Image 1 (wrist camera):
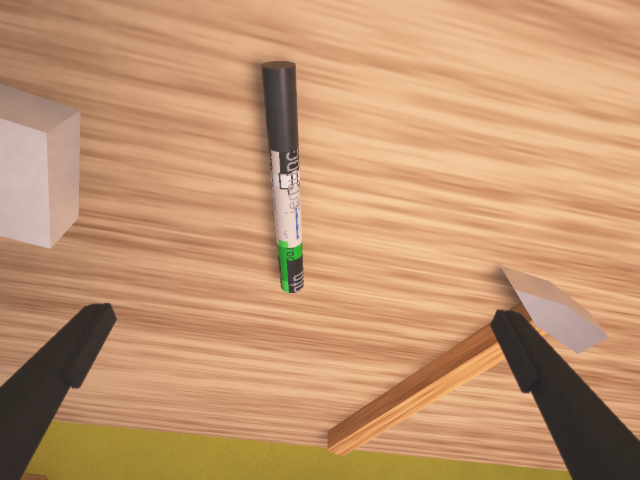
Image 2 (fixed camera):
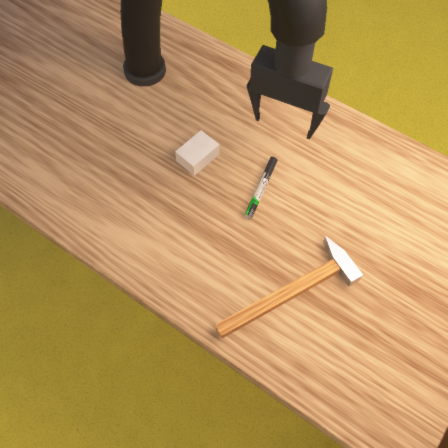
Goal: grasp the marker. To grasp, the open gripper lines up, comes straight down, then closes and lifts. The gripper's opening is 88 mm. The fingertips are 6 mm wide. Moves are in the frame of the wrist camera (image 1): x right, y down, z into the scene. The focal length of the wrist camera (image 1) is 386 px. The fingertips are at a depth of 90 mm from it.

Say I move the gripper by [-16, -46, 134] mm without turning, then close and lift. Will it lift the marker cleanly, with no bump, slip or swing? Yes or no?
Yes

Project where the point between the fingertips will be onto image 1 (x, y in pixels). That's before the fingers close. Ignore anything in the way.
[286, 191]

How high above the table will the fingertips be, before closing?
5 mm
